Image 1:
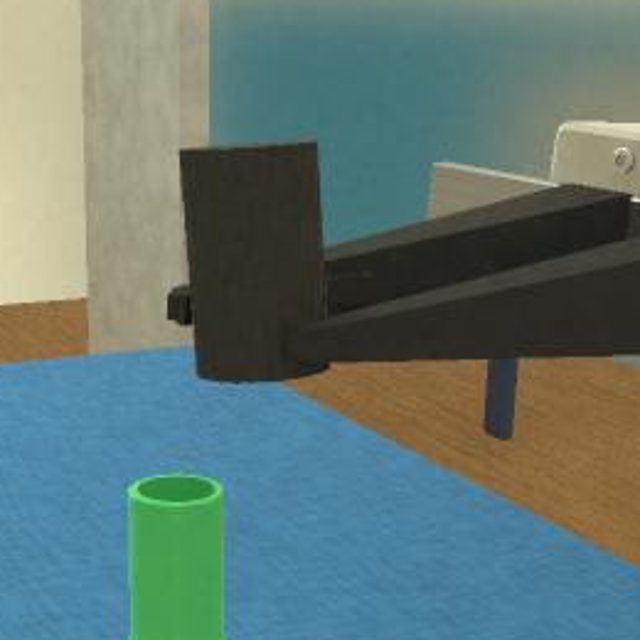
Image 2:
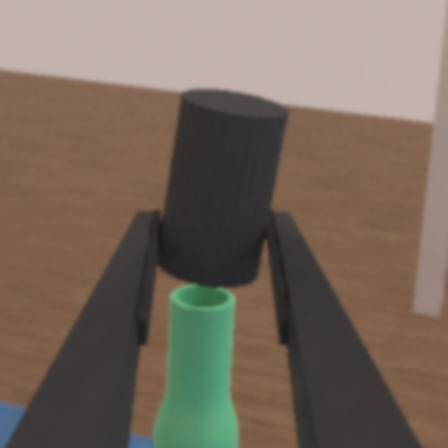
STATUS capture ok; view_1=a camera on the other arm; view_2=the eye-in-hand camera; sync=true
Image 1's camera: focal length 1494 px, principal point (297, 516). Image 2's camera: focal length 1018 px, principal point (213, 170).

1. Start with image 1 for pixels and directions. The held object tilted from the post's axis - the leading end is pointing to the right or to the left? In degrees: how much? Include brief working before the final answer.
Leading end at (263, 370)
30 mm back along its center line: (248, 147)
If it were straight, that would be at (267, 148)
The difference has a component of 18.4 px to the left
At about 7.58 px/mm, that's 18.4 / 7.58 = 2.4 mm
Its back end leans asin(2.4 / 30) = 5° that way, so its leading end points to the right
So: 5° right

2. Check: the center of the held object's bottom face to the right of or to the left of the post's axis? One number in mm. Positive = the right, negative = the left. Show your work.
Leading end at (263, 370), post at (176, 488)
Gap along the axis ≈ 13.0 mm
Pushed straight on, it lands at (261, 460)
Its miss has a component of 85.1 px to the right
Scale that way ≈ 7.32 px/mm
Offset = 85.1 / 7.32 = 11.6 mm
So: 11.6

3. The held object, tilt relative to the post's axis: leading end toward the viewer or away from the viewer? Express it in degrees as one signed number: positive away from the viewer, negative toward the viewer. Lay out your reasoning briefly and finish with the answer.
If it were straight, the held object would be seen about 76° from end-on
It's seen about 80° from end-on
Its back end leans 80 - 76 = 4° away from the viewer, so its leading end points toward the viewer
So: -4

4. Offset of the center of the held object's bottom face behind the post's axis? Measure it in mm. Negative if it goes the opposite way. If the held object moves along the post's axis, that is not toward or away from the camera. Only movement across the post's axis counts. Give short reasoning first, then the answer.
Image 1: leading end at (263, 370), post at (176, 488)
Image 2: leading end at (206, 267), post at (202, 296)
Let g be the gap along the axis, d the offset away from image 1's camera, and s the offset to the right in image 1
s ≈ 11.6 mm
In image 1 it looks 16.3 mm out along the axis: 0.95 g + 0.33 d - 0.01 s = 16.3
In image 2 it looks 0.5 mm across the axis (right is positive): 0.7 d - 0.71 s = 0.5
Solving: g = 12.9 mm, d = 12.5 mm
So: 12.5
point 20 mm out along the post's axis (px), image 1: (176, 341)
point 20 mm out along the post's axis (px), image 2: (206, 199)
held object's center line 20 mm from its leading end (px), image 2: (225, 159)
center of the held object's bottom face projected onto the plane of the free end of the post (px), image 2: (203, 334)
